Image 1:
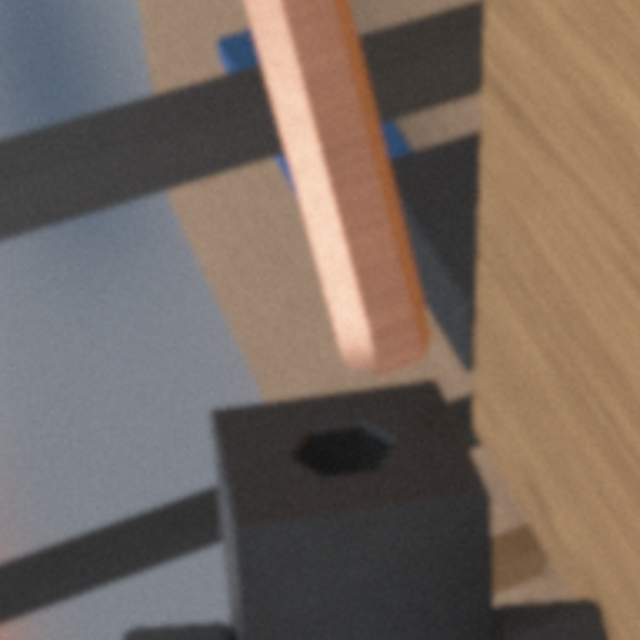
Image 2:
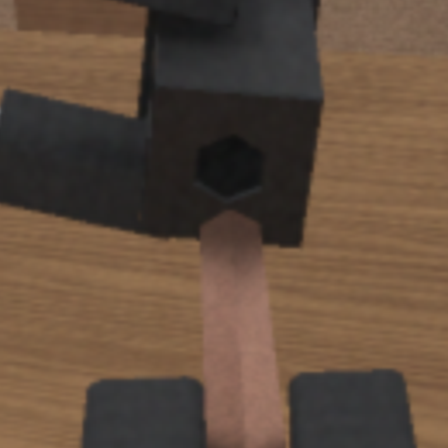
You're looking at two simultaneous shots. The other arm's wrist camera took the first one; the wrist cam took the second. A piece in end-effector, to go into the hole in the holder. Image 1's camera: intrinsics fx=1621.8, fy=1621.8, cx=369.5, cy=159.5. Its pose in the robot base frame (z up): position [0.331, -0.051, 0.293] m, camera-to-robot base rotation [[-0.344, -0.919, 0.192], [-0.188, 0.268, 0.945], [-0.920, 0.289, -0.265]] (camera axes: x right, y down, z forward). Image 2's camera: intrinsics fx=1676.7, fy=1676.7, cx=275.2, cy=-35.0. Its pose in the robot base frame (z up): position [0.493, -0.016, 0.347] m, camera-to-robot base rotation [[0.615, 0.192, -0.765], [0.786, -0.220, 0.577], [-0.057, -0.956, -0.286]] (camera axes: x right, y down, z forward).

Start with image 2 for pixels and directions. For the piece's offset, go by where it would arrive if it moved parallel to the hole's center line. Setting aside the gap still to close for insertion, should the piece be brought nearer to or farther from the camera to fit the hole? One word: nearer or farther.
nearer

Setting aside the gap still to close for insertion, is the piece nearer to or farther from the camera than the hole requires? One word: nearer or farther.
farther

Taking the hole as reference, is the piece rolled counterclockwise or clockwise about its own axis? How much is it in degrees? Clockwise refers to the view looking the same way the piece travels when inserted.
counterclockwise, 8°

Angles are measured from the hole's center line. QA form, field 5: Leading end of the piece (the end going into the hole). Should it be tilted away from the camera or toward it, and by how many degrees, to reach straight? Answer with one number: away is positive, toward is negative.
-10°

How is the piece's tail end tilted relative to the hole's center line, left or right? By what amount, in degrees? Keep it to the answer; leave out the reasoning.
right, 1°

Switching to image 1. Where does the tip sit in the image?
(389, 350)

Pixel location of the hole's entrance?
(343, 447)

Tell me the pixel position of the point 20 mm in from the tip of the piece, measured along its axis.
(336, 148)

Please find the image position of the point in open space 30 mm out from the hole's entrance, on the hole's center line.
(323, 134)

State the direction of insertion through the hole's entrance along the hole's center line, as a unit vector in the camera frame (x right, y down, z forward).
[0.05, 0.93, 0.37]

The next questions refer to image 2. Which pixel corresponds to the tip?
(230, 241)

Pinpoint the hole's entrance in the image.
(229, 169)

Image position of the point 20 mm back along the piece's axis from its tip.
(235, 313)

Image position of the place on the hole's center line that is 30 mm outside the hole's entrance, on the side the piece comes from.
(233, 313)

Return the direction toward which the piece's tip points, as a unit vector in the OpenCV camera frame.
[-0.05, -0.23, 0.97]

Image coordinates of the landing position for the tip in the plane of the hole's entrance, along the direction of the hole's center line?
(229, 201)

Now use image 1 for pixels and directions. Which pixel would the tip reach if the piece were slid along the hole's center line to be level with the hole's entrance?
(393, 437)

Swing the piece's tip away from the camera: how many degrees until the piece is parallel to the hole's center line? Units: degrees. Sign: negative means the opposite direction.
-2

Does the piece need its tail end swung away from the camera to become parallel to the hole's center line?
yes
